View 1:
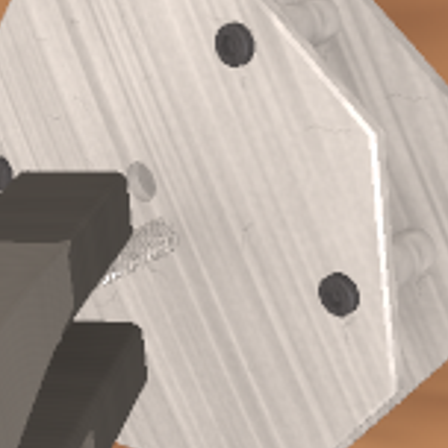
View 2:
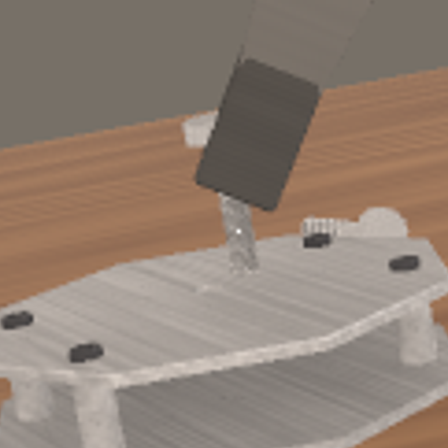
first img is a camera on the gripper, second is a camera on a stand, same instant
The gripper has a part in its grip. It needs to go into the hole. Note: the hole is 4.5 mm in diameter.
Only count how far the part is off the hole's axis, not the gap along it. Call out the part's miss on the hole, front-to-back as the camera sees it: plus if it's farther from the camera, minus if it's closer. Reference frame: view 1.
-3.4 mm
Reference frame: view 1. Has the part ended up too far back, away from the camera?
No
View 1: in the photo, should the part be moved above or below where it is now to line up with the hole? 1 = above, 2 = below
1
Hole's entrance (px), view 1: [141, 182]
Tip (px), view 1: [165, 234]
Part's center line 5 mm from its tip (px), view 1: [130, 251]
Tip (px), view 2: [246, 271]
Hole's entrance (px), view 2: [207, 288]
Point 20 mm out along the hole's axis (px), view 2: [181, 143]
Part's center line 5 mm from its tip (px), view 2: [239, 235]
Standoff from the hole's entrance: 2.4 mm
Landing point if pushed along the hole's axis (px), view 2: [249, 289]
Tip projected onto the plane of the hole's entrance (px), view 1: [182, 227]
